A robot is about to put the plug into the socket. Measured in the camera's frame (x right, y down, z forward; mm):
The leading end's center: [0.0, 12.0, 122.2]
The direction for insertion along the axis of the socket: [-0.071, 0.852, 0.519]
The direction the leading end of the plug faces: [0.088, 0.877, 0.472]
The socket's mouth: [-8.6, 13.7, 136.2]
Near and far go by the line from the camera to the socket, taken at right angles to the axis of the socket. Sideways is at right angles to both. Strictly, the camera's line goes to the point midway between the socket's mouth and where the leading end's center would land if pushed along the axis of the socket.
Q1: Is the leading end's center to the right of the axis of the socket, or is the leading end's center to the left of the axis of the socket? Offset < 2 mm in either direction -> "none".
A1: right
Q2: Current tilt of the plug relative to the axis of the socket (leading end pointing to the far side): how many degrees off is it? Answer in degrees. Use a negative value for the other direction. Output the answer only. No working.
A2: -3
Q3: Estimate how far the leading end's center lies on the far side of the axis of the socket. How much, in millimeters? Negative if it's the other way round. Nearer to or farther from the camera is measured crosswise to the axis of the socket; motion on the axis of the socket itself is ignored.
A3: -11
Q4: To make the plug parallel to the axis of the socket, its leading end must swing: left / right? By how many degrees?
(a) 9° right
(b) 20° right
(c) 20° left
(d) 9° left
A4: d
